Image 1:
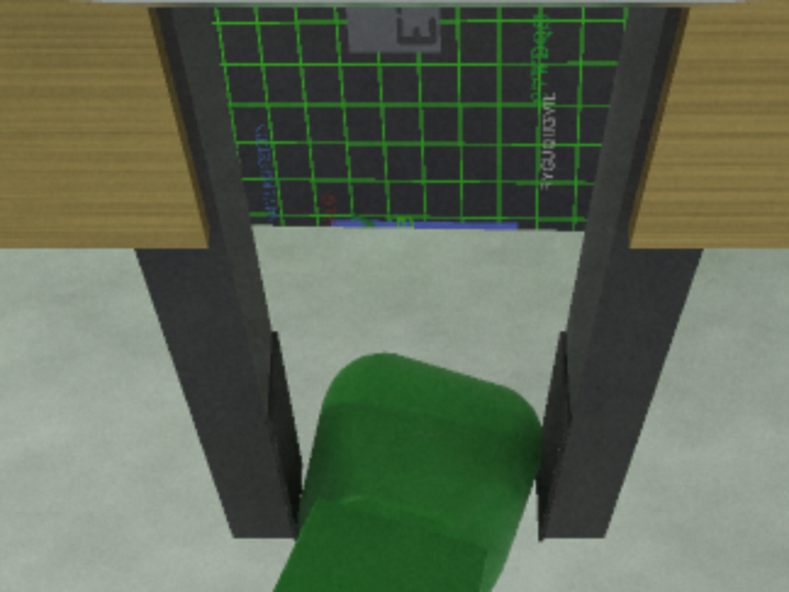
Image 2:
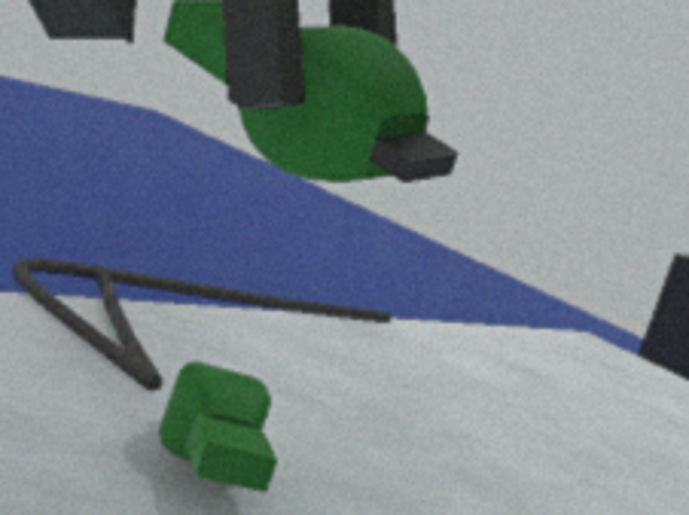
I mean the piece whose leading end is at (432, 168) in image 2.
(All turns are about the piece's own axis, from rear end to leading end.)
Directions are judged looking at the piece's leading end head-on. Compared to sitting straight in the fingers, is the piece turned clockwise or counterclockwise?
counterclockwise

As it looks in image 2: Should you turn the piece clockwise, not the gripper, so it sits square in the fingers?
yes

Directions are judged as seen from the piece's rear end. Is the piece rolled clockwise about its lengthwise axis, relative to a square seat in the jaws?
yes

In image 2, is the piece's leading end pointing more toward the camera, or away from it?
toward

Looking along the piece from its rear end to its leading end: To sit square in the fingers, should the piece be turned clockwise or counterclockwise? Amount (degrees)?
14° counterclockwise
